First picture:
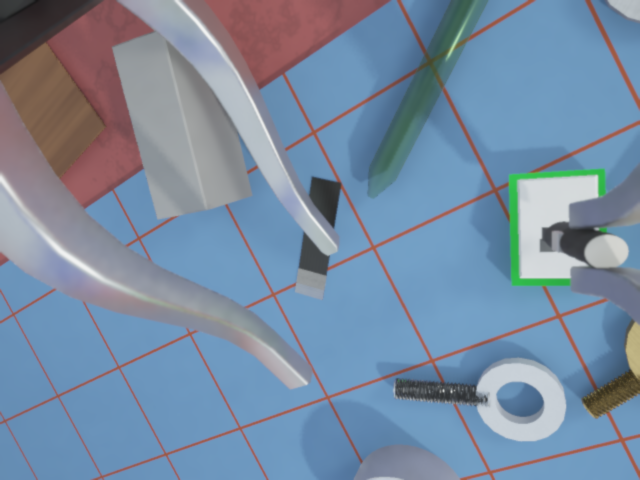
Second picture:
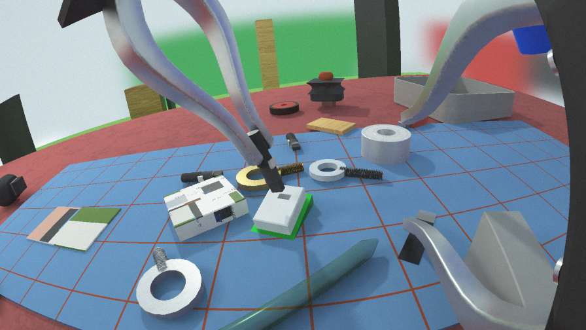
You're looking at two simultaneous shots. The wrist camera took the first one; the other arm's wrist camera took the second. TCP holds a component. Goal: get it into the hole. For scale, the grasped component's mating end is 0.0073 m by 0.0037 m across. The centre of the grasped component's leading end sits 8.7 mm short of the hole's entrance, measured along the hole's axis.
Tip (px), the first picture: (554, 232)
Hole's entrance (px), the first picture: (553, 245)
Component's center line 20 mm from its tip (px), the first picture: (579, 242)
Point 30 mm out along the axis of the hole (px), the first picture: (555, 244)
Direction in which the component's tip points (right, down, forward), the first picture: [0.11, -0.13, 0.99]
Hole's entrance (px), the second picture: (284, 196)
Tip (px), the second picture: (278, 190)
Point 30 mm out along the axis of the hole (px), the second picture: (272, 157)
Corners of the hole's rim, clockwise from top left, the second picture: (279, 193), (291, 194), (289, 199), (277, 198)
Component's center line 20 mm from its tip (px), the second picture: (264, 160)
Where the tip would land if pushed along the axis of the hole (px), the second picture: (281, 200)
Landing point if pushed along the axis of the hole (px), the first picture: (553, 233)
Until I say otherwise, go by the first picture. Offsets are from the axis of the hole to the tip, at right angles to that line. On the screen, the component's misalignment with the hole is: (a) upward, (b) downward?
(a) upward
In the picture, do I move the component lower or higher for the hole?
Move it lower in the picture.
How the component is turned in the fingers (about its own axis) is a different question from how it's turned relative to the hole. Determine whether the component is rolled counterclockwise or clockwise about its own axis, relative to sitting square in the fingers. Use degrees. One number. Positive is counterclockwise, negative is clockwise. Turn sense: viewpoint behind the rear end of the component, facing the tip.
+1
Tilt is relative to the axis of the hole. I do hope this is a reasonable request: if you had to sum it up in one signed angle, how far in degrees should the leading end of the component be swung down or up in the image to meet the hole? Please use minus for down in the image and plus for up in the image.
-8°
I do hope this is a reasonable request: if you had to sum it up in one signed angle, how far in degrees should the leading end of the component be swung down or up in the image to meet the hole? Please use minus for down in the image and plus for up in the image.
-8°
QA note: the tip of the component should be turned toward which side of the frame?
Right
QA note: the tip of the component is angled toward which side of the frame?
Left
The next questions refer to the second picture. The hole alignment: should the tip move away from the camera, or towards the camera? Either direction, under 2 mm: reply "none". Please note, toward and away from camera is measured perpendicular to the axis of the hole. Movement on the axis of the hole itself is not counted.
Away
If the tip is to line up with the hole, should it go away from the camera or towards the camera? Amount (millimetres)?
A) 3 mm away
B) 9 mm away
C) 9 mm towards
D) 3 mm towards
A
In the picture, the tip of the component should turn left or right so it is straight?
left
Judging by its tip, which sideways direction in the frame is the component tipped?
Right
